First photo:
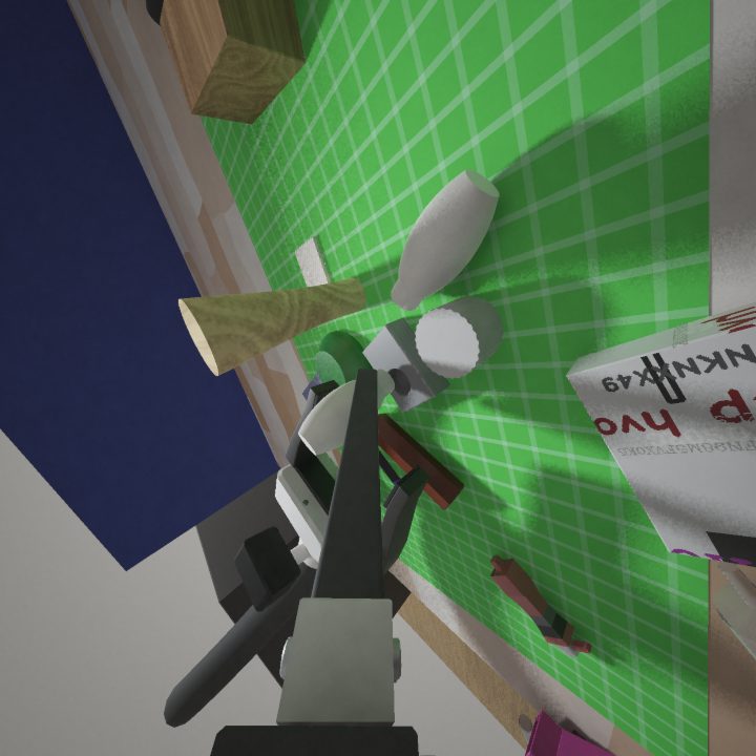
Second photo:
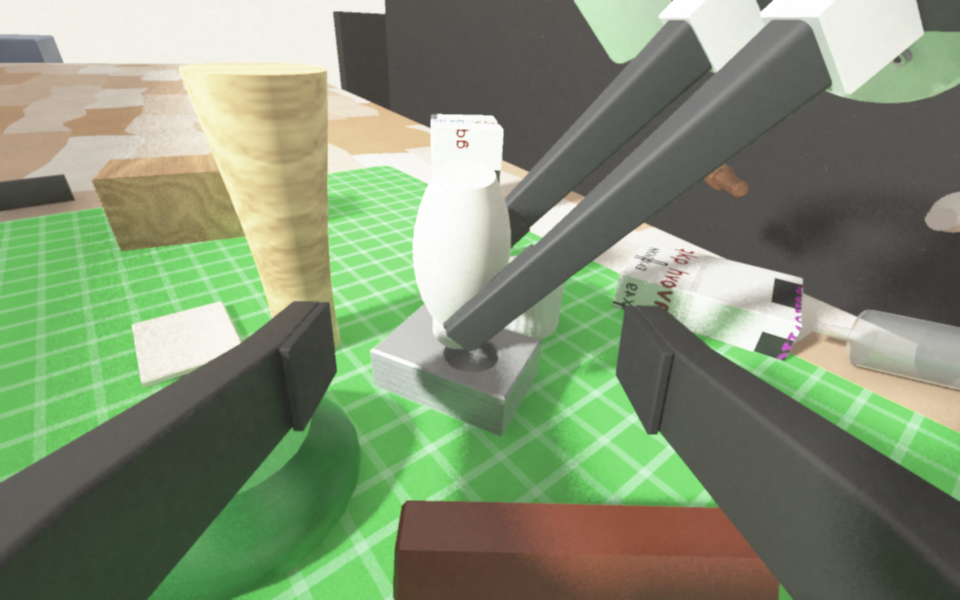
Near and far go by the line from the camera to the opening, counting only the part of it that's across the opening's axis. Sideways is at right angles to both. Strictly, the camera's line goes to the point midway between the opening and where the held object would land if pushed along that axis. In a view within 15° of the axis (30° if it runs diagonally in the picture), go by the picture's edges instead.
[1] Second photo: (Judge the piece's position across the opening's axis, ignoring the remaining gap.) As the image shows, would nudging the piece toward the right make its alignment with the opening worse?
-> No
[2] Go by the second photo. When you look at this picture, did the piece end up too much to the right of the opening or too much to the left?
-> left
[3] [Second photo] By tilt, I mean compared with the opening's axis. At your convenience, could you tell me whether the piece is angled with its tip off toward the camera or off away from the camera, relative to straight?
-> Away
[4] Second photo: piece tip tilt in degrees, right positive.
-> -2
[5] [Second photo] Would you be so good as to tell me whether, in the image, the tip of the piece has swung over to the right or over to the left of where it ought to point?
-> It has swung 2° over to the left.
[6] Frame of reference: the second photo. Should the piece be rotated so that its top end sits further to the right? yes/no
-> no
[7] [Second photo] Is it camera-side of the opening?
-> No.
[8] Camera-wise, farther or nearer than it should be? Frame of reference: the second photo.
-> Farther
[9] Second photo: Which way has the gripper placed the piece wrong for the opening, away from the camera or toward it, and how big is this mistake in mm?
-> Away from the camera, 3 mm.
